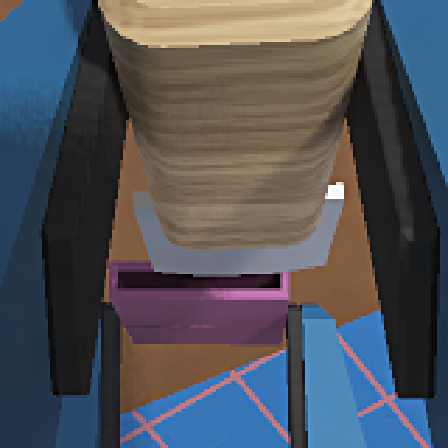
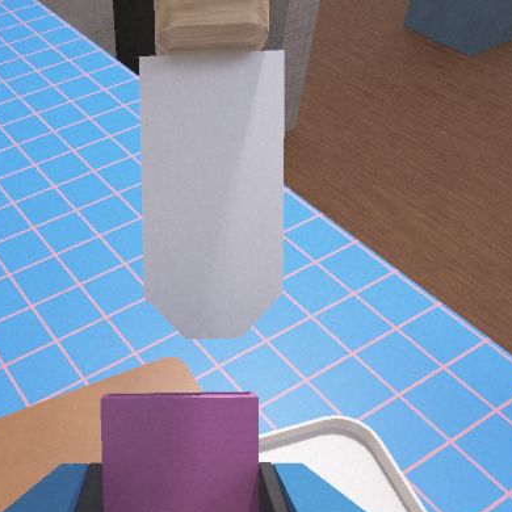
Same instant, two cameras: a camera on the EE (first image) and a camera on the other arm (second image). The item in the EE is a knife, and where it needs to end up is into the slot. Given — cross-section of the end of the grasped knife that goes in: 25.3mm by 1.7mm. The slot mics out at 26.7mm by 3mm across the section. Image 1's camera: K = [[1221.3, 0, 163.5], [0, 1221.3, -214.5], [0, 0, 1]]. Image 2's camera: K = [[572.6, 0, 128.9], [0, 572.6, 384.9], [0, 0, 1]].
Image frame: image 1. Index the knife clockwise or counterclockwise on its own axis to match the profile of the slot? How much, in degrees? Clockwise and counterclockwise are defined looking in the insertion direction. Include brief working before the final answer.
Across its tip, its midline runs from [206, 273] to [272, 270]
Matched to the slot, that would run from [206, 272] to [272, 272]
So it's rolled about 2° counterclockwise
=> Clockwise, 2°

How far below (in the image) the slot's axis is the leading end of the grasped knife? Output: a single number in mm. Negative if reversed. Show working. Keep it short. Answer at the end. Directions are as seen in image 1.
Tip at [239, 272], slot at [198, 280]
Gap along the axis ≈ 10.4 mm
Pushed straight in, it lands at [239, 284]
Its miss has a component of 4.4 px toward the bottom of the picture
Scale that way ≈ 6.58 px/mm
Offset = 4.4 / 6.58 = 0.7 mm
=> +0.7

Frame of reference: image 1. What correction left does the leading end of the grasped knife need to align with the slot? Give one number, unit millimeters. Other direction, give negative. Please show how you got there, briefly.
Tip at [239, 272], slot at [198, 280]
Gap along the axis ≈ 10.4 mm
Pushed straight in, it lands at [239, 284]
Its miss has a component of 40.6 px right
Scale that way ≈ 6.19 px/mm
Offset = 40.6 / 6.19 = 6.6 mm
=> +6.6
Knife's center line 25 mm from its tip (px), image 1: [238, 238]
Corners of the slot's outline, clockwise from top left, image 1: [117, 269], [281, 270], [281, 290], [116, 289]
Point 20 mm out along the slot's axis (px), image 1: [194, 255]
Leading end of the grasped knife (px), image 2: [213, 338]
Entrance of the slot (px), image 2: [178, 394]
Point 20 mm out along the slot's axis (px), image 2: [176, 287]
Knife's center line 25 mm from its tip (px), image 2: [211, 200]
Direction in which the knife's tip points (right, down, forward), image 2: [0.02, 0.99, 0.11]
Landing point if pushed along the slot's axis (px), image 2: [213, 394]

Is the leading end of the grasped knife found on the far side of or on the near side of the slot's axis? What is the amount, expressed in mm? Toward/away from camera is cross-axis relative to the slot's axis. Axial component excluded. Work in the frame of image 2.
Near side, 0.4 mm
